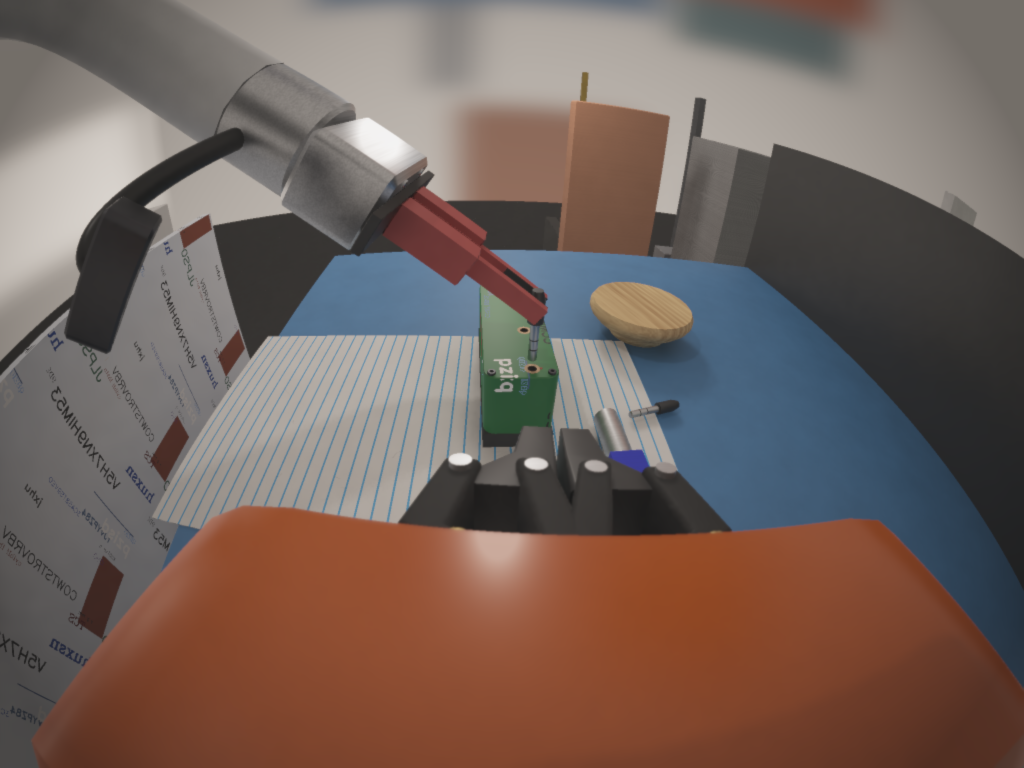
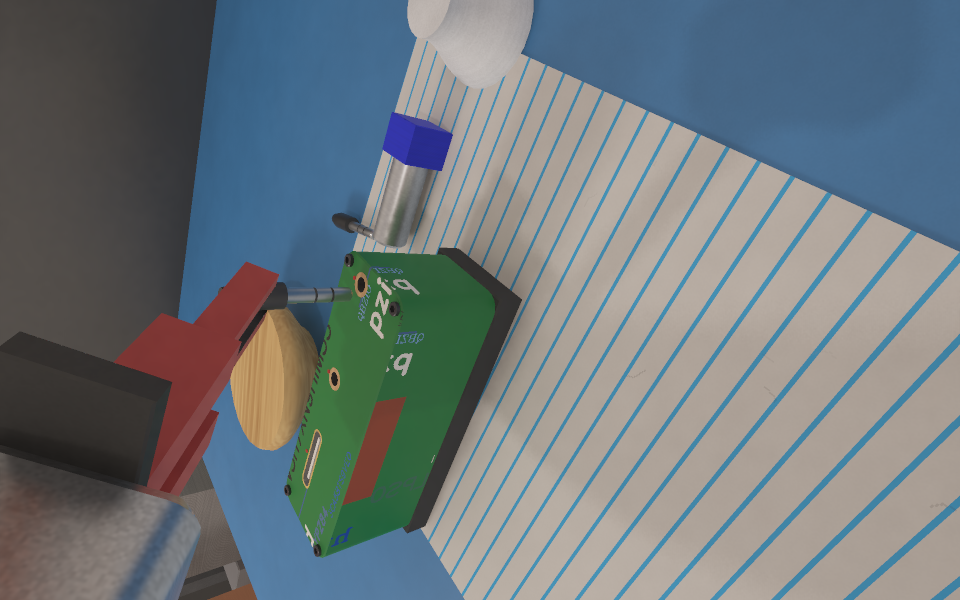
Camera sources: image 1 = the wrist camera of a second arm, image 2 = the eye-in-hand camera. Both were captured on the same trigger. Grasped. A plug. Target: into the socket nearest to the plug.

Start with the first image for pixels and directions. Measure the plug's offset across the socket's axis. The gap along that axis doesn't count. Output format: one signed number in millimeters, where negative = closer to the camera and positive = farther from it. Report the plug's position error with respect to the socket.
4.8
